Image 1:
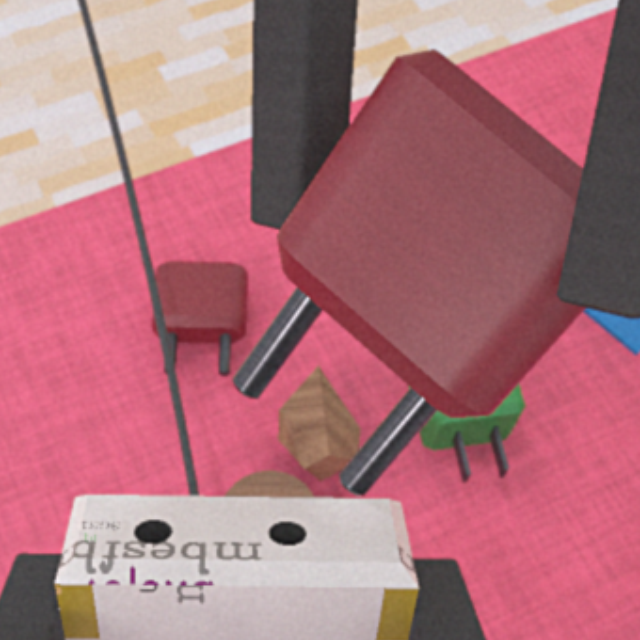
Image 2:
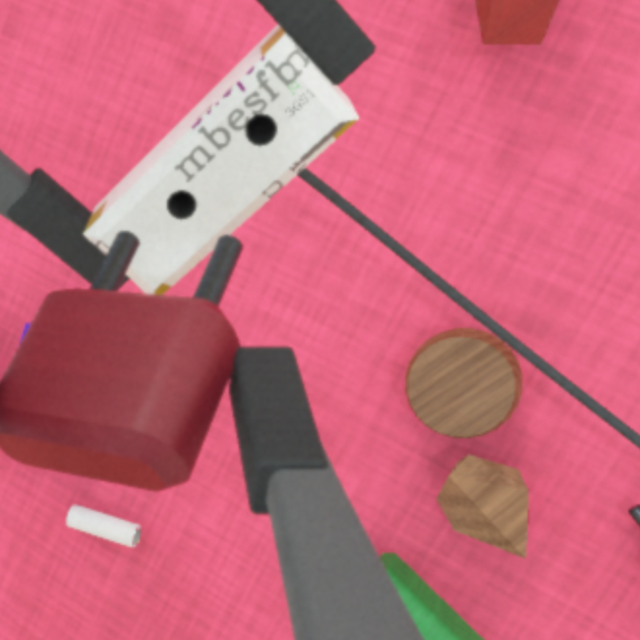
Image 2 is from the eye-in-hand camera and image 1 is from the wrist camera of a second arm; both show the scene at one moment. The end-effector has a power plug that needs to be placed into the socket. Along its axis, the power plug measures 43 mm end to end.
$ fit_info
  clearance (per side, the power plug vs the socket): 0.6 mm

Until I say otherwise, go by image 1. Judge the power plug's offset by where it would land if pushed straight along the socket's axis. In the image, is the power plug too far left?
No
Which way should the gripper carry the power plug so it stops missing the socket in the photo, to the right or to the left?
It should carry it to the left.
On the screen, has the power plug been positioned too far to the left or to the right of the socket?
It has been positioned too far to the right.
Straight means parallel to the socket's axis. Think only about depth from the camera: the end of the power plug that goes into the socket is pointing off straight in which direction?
Toward the camera
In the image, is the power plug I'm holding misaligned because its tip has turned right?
No
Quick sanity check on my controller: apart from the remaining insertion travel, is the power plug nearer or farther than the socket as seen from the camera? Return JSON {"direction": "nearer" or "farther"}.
{"direction": "farther"}
